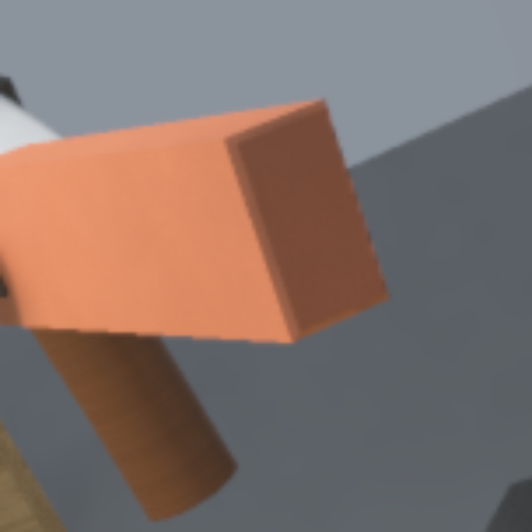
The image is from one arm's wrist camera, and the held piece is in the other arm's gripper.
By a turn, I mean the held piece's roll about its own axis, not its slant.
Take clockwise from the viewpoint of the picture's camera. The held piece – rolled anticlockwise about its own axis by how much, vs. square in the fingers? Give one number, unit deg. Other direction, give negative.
-10.5
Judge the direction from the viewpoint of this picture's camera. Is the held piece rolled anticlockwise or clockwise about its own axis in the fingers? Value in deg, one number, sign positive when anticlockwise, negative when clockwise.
-10.5
